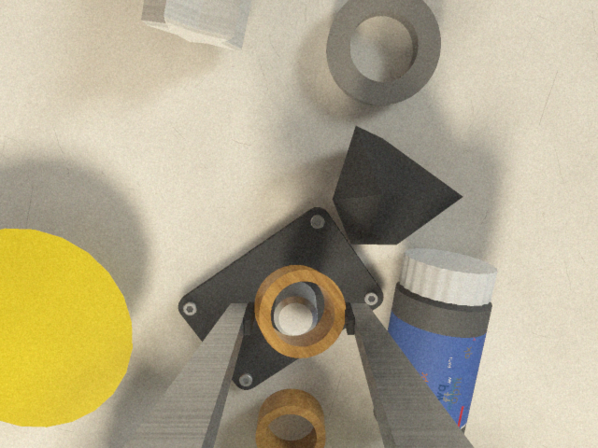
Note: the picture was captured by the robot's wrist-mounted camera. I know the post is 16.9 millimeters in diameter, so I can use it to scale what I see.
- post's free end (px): (295, 319)
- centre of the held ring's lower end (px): (295, 305)
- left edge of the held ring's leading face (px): (254, 306)
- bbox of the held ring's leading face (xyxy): [254, 264, 334, 346]
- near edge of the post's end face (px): (296, 303)
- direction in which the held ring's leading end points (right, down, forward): [-0.20, -0.03, 0.98]
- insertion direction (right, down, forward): [0.00, -0.18, 0.98]
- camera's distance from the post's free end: 18.5 cm
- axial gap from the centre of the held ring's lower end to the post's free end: 4.7 mm
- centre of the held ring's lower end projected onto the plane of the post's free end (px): (295, 301)
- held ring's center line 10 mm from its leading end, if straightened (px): (294, 315)
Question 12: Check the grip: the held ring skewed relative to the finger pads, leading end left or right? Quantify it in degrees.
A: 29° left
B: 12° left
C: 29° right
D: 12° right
B
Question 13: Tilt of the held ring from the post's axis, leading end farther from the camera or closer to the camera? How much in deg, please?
farther, 9°
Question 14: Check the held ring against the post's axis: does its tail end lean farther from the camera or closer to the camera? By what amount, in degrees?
closer, 9°
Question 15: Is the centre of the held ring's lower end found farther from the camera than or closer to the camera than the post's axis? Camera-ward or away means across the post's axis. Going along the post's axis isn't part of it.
closer
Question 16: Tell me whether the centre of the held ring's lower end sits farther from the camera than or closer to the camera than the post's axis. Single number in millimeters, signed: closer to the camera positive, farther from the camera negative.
7.1
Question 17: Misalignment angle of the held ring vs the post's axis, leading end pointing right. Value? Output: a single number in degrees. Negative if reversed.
-12
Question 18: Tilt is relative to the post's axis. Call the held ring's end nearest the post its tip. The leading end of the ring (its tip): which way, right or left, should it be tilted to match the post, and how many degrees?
Right, 12°
